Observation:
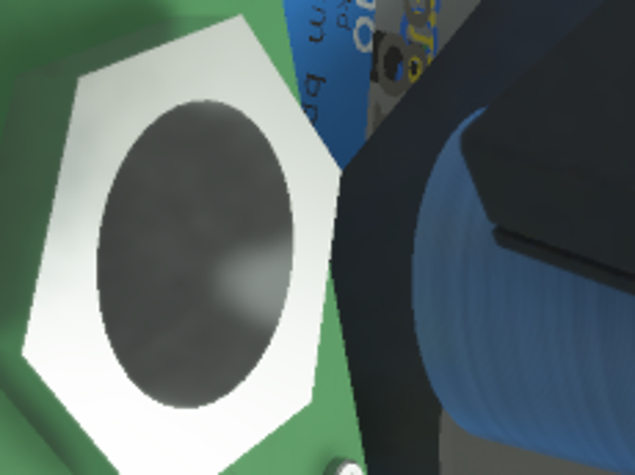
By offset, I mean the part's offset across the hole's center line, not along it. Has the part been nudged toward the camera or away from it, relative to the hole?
Away from it

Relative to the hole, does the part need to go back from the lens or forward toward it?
Forward toward the lens, 1.7 mm.

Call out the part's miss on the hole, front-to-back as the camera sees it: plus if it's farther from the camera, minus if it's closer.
+1.7 mm

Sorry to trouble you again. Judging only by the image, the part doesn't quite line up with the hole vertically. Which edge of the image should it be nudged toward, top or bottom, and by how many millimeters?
Bottom, 2.0 mm

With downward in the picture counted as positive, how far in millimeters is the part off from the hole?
-2.0 mm
